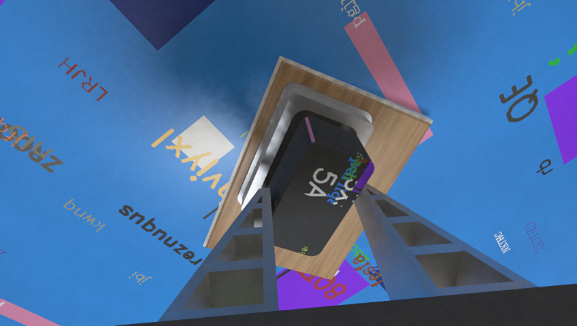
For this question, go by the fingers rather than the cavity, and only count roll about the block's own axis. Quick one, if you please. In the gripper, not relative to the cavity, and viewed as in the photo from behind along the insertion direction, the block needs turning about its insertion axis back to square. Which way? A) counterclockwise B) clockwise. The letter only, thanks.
A

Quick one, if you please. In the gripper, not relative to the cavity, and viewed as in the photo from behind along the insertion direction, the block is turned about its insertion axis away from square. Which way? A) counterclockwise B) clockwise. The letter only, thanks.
B

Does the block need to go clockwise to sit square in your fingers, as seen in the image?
No

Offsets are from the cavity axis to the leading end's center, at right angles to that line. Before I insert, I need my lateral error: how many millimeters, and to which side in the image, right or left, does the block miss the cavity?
1.0 mm, right

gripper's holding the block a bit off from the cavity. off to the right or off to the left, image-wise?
to the right

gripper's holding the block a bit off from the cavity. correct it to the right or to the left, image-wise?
to the left

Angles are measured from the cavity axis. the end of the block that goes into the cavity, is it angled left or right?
right

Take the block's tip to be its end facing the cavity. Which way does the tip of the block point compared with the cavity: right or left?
Right

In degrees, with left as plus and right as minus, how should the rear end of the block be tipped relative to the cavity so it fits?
-2°
